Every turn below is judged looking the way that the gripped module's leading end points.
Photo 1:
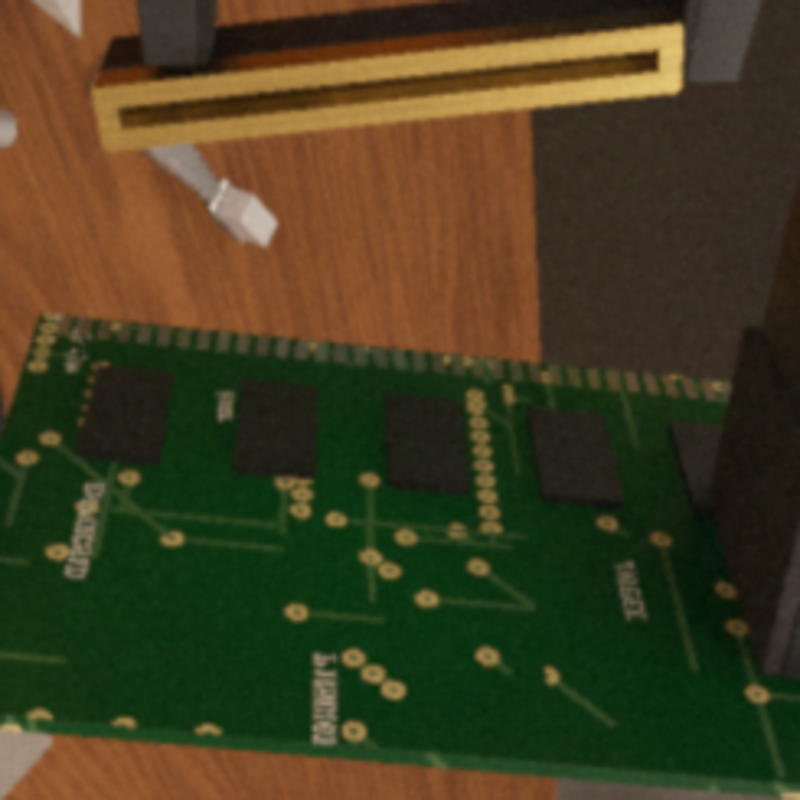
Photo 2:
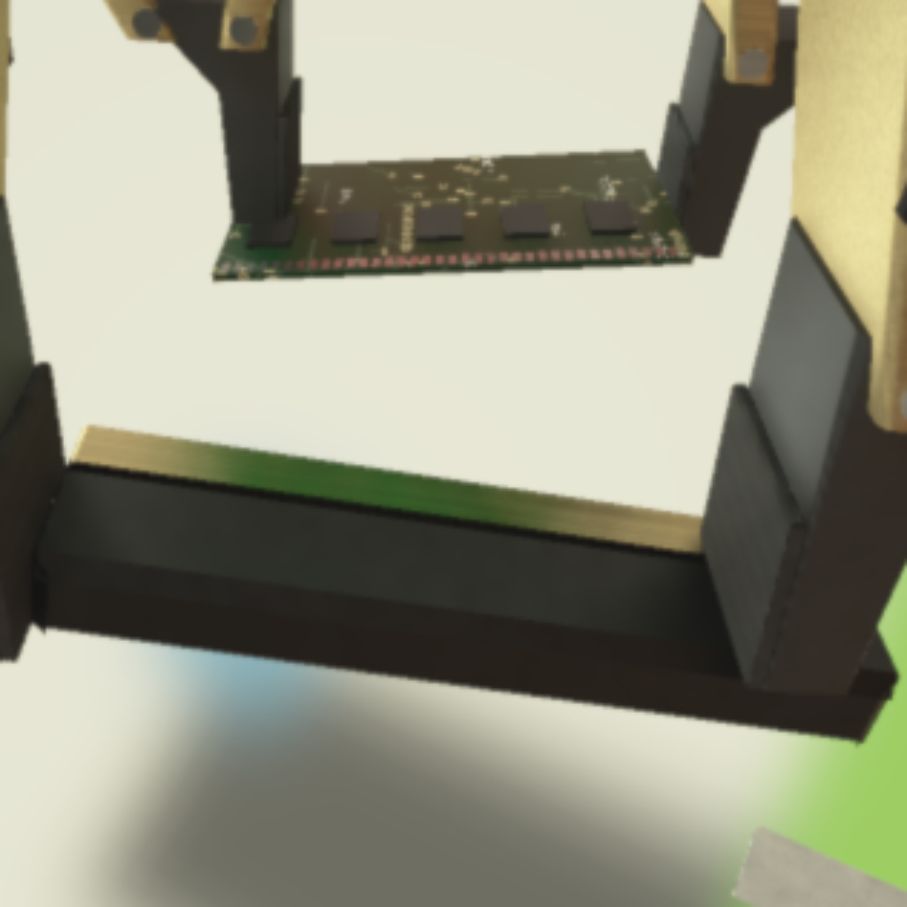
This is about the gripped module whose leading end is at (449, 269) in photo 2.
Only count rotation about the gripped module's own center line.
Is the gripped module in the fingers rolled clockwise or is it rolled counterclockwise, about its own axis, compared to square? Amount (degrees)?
Clockwise, 6.1 deg
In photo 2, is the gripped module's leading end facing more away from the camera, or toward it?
Toward
